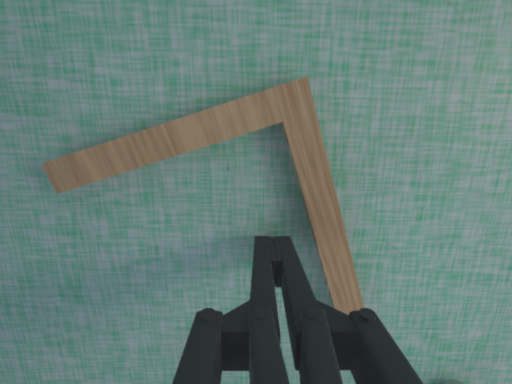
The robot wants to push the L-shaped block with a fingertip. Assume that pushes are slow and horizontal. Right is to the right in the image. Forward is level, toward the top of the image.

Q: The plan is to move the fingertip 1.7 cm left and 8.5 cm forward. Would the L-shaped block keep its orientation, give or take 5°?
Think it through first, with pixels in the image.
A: The push goes from [272, 248] to [235, 59].
In the image, it goes mostly up.
The center of mass is at [257, 188].
The push's line passes through the center of mass.
Pushing up, through the center of mass, slides it with almost no turn.
Answer: Yes

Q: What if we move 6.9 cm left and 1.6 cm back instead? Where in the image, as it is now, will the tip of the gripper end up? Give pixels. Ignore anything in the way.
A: [135, 278]

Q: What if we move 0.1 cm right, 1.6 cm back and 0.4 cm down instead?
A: [273, 271]
